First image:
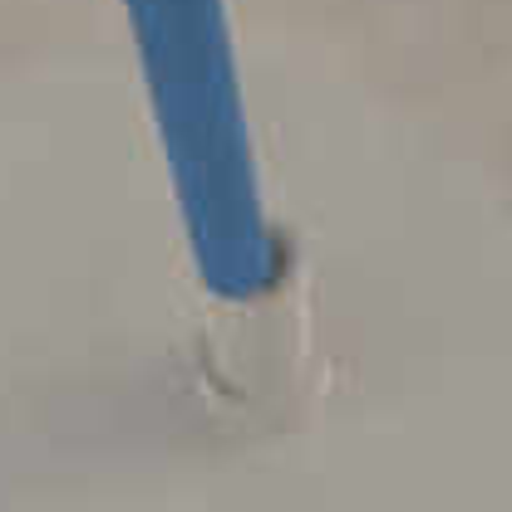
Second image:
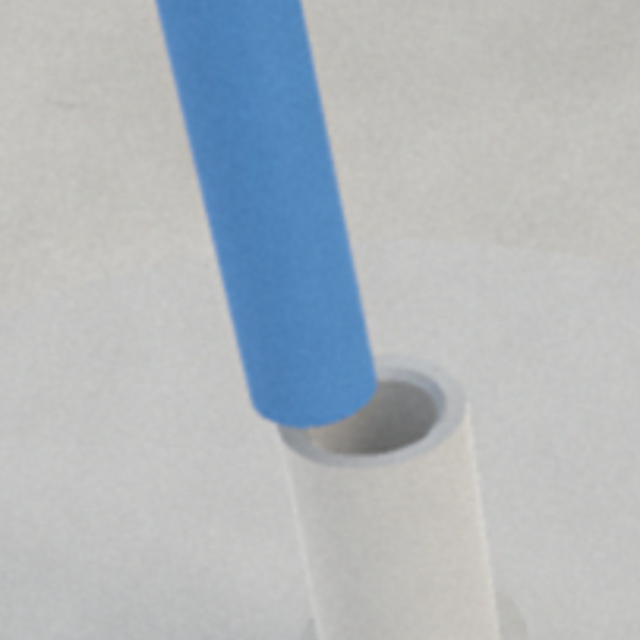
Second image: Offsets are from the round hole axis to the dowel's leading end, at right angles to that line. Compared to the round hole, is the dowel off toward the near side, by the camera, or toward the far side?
Toward the near side, 1.1 mm.
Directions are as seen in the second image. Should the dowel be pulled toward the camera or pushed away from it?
pushed
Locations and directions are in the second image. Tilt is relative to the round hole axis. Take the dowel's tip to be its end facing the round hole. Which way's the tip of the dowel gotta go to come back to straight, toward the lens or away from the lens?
Away
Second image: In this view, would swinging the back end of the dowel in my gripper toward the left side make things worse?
Yes
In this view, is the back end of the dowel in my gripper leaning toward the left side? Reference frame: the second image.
Yes
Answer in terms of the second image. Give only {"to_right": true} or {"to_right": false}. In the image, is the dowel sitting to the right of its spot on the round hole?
{"to_right": false}
